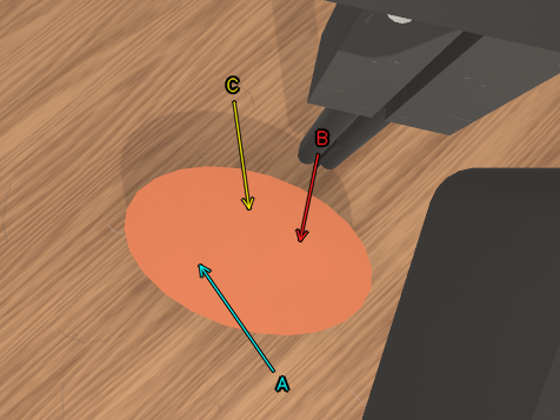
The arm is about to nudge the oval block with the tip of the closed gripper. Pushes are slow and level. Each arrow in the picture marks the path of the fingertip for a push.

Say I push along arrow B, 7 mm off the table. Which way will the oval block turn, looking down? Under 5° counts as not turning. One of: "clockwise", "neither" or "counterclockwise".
clockwise
